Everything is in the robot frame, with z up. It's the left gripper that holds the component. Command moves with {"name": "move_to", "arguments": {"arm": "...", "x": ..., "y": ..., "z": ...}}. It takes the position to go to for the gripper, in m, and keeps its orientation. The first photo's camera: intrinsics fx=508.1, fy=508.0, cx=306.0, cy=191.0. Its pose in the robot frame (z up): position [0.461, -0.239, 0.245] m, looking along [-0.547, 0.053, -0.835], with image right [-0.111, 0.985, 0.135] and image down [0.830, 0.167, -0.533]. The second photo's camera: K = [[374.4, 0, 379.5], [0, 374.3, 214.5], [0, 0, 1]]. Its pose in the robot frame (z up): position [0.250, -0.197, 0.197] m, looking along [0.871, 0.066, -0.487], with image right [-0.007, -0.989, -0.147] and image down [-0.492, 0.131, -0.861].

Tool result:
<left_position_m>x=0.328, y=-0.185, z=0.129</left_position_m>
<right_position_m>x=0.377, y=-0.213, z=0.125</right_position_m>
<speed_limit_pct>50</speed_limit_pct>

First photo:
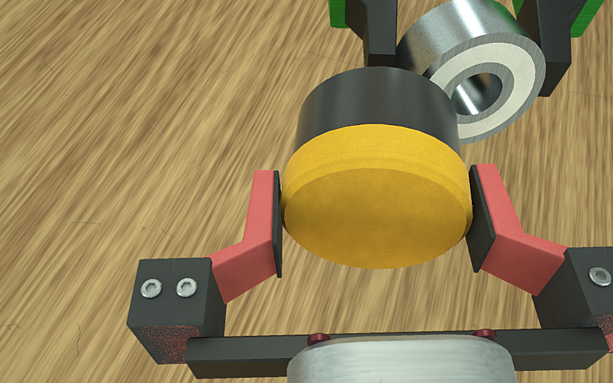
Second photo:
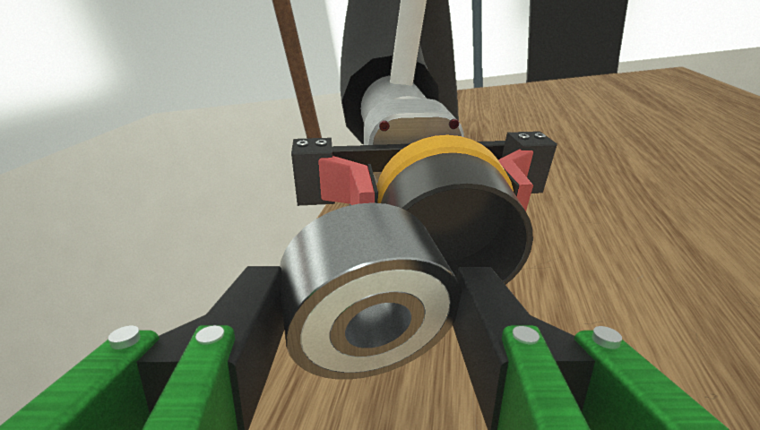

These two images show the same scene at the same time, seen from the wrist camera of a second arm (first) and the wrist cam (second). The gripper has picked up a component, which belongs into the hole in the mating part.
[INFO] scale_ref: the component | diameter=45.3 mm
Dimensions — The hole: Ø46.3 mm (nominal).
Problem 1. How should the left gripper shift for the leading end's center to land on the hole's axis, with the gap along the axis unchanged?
{"name": "move_to", "arguments": {"arm": "left", "x": 0.329, "y": -0.216, "z": 0.119}}
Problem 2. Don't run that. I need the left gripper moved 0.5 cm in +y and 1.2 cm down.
{"name": "move_to", "arguments": {"arm": "left", "x": 0.328, "y": -0.180, "z": 0.117}}
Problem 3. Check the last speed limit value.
50%
